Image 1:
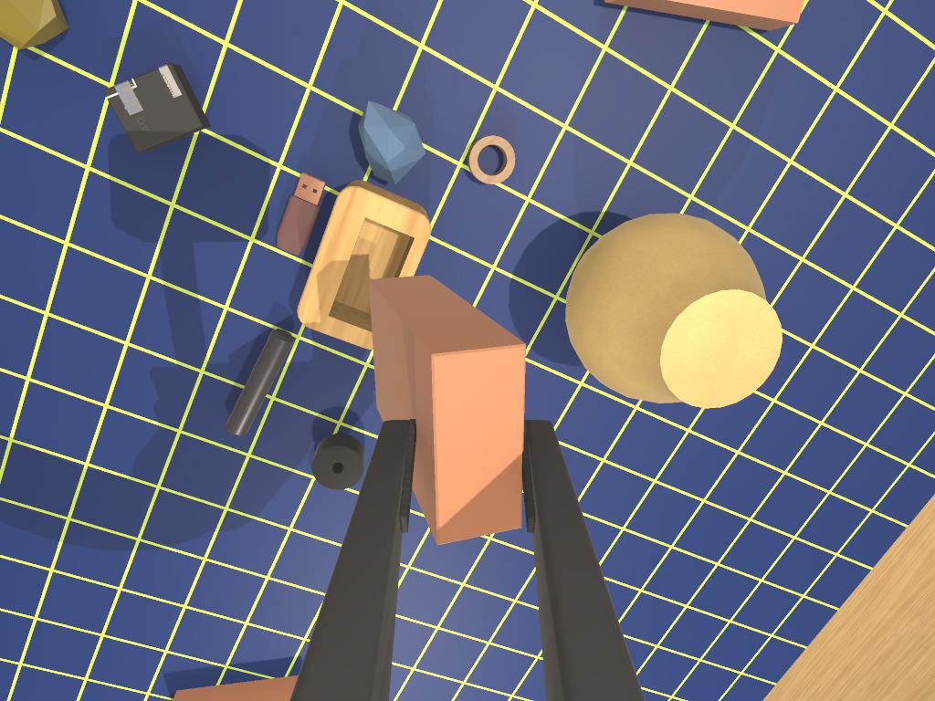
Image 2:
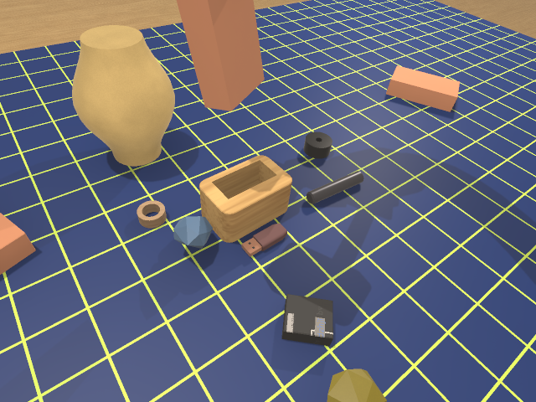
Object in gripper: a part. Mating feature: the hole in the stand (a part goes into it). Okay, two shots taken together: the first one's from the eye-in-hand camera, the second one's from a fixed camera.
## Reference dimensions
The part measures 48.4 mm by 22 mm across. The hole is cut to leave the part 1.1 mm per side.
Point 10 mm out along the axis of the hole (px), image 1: (369, 282)
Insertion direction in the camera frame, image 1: [-0.11, -0.35, 0.93]
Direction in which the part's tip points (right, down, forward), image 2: [0.12, 0.74, 0.66]
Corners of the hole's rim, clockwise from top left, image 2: (211, 181), (259, 159), (277, 175), (228, 199)
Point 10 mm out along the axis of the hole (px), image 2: (245, 169)

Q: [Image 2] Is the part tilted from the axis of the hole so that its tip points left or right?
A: Right

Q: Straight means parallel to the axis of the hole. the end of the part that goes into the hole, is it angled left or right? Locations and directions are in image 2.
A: right
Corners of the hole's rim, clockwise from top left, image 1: (365, 217), (414, 238), (375, 333), (328, 315)

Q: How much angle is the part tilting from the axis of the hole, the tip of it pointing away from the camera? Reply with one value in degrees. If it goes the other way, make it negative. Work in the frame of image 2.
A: -4

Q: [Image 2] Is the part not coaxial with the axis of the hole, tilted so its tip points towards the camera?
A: Yes

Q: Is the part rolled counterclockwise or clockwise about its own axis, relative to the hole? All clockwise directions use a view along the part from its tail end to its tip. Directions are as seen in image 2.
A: Counterclockwise
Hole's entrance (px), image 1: (370, 277)
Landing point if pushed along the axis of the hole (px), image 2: (234, 167)
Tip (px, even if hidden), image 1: (402, 342)
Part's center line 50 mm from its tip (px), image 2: (221, 20)

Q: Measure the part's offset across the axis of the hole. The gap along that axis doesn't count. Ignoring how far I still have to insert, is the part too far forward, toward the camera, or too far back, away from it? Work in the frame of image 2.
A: It's too far back.

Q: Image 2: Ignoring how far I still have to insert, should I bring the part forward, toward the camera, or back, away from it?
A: I should bring it forward.
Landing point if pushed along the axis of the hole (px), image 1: (402, 292)
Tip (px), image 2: (236, 93)
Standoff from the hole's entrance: 71.1 mm
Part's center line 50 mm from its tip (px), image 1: (438, 390)
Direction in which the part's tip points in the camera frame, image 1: [-0.31, -0.30, 0.90]
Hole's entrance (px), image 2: (245, 178)

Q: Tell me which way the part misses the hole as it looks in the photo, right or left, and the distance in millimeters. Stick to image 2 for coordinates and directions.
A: Left, 8.9 millimeters

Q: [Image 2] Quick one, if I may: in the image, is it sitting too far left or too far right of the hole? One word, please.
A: left
